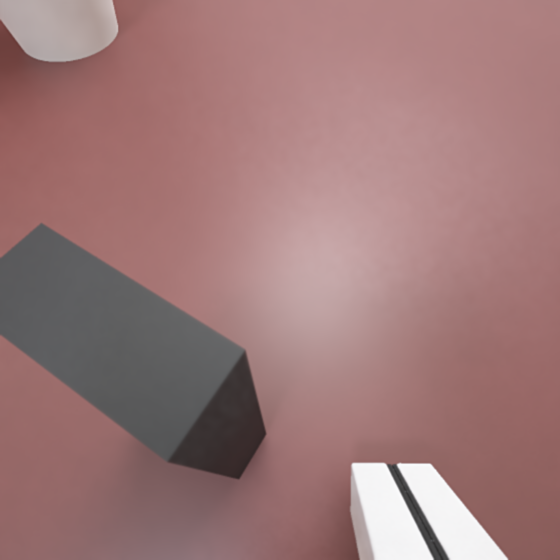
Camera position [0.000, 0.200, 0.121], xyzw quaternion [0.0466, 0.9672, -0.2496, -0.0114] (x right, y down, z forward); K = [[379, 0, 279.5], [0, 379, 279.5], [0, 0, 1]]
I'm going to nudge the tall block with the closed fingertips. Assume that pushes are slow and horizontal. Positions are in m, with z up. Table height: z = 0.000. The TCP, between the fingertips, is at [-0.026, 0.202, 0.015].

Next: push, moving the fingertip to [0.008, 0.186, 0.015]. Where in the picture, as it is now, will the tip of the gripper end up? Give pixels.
[247, 433]

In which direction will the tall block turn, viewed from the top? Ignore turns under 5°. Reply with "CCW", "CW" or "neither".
neither

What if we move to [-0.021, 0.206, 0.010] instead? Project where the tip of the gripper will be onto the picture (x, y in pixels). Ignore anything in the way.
[366, 508]
